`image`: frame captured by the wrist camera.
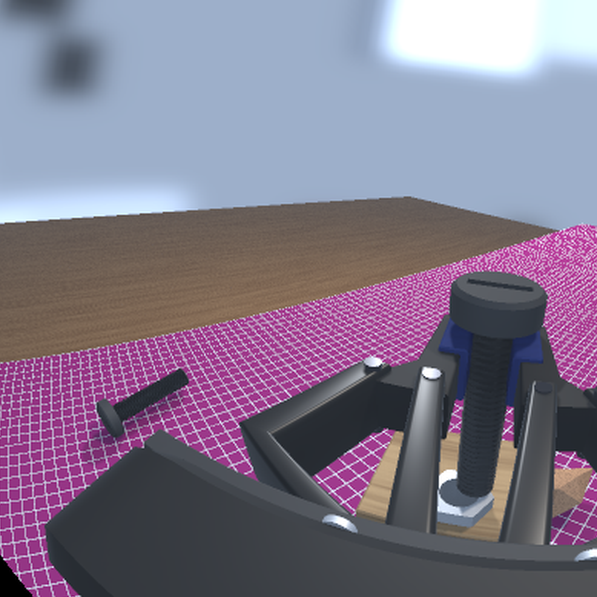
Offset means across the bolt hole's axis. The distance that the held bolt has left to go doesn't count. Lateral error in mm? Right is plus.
6.0 mm

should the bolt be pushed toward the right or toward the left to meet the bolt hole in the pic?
toward the left

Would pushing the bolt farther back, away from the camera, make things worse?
Yes

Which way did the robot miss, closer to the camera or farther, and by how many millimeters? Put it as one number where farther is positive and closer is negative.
+3.7 mm

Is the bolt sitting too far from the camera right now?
Yes
